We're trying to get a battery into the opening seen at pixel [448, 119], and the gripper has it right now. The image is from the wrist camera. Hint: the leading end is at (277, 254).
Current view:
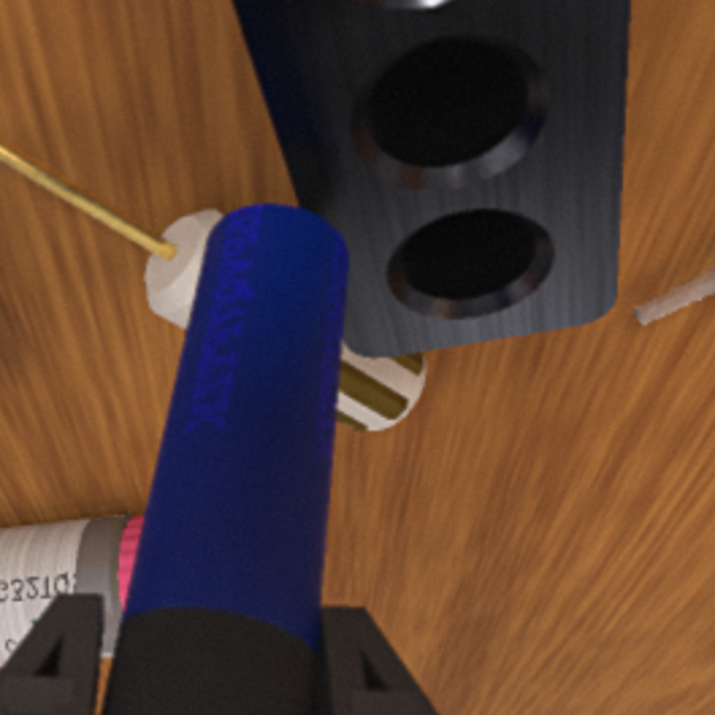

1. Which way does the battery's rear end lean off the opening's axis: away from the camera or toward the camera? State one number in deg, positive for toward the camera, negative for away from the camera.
+2.6
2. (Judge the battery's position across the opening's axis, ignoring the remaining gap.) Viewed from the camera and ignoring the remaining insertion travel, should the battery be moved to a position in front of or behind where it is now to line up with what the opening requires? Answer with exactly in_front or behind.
in_front
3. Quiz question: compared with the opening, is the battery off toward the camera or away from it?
Away from it
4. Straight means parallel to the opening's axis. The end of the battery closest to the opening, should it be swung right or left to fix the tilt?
It should be swung left.
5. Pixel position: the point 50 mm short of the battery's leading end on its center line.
(217, 646)
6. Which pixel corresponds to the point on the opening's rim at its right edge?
(531, 107)
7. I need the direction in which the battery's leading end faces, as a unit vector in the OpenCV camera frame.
[0.14, -0.75, 0.64]
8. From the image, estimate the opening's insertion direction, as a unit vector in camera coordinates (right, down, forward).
[0.01, -0.77, 0.63]
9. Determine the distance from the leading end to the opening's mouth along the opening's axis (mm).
5.6 mm
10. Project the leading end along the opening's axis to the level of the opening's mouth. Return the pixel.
(276, 223)
